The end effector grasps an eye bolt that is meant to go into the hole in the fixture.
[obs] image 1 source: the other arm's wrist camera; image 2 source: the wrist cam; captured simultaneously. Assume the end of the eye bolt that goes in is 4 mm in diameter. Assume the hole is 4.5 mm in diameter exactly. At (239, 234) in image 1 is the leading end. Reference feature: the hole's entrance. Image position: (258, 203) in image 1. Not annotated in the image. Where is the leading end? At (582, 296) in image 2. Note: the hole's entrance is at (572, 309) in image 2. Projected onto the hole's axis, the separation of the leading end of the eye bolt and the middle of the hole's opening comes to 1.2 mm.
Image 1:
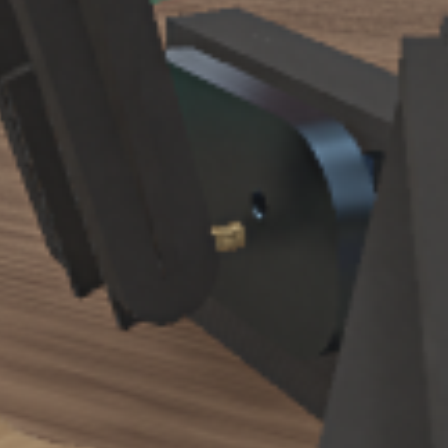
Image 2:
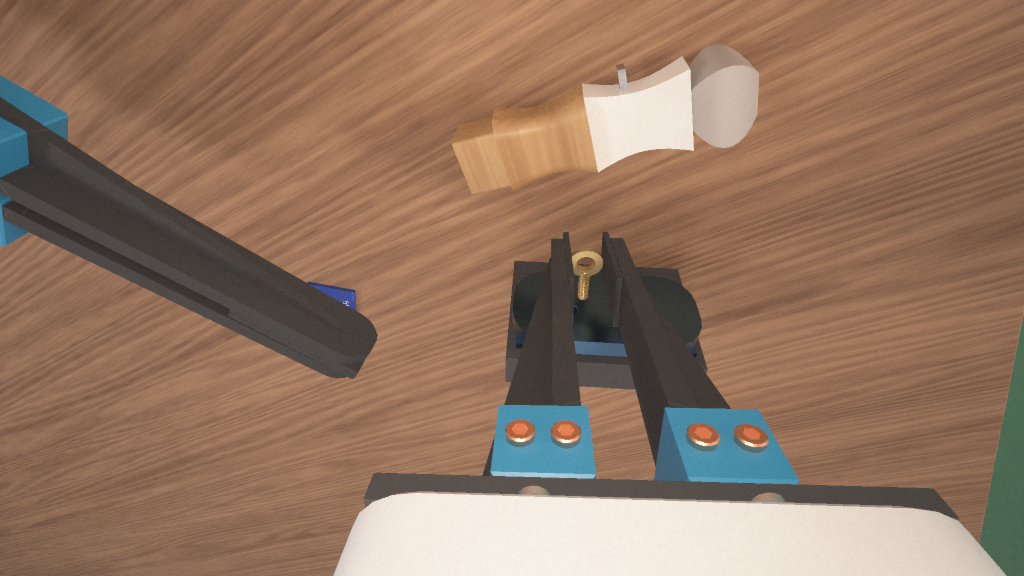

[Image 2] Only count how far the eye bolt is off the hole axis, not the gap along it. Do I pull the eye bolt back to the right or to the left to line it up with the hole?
left
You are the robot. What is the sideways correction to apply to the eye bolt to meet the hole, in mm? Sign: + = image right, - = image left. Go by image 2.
-3.2 mm
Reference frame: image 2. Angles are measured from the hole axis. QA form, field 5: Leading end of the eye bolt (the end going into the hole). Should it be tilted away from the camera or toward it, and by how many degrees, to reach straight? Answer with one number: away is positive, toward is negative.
-3.0°
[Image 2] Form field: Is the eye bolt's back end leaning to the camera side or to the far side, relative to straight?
The back end leans 3.0° to the camera side.
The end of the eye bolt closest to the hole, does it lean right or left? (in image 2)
It leans right.
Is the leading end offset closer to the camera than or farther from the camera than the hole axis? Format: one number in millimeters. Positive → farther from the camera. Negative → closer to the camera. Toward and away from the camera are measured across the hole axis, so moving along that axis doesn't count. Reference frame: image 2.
7.1
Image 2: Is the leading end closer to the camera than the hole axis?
No
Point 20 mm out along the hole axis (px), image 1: (147, 227)
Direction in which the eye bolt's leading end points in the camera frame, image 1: [0.85, -0.16, 0.51]
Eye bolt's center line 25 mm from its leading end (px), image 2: (586, 249)
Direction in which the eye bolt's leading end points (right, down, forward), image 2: [0.05, 0.70, 0.71]
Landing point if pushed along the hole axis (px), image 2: (582, 298)
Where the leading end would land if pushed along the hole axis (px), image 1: (245, 233)
